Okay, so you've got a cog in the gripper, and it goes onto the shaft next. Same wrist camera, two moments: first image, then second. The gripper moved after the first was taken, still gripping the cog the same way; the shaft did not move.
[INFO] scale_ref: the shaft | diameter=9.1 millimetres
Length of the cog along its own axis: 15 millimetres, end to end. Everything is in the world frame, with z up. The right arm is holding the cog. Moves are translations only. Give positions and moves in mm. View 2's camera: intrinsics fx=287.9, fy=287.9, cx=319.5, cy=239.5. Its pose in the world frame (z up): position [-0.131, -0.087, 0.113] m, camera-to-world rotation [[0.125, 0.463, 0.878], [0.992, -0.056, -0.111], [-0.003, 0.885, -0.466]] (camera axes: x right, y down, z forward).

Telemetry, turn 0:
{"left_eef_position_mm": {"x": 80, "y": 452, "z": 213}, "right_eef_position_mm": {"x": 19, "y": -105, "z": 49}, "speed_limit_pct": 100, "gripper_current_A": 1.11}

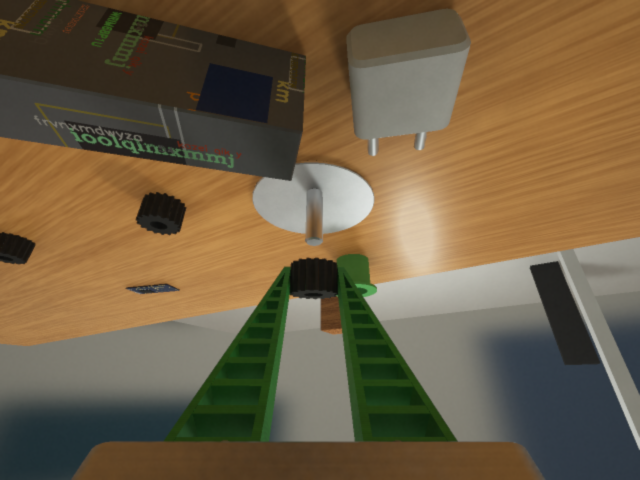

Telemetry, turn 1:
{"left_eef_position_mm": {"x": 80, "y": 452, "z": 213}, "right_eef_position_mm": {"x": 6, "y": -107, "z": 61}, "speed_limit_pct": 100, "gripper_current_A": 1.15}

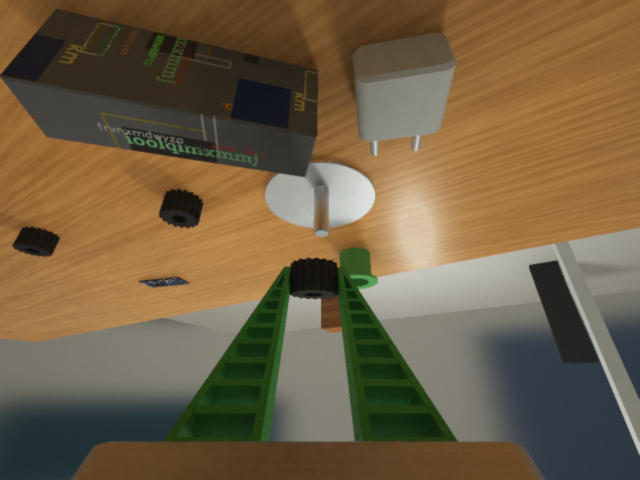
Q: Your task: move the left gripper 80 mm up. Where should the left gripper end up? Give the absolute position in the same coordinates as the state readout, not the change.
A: {"x": 80, "y": 452, "z": 293}
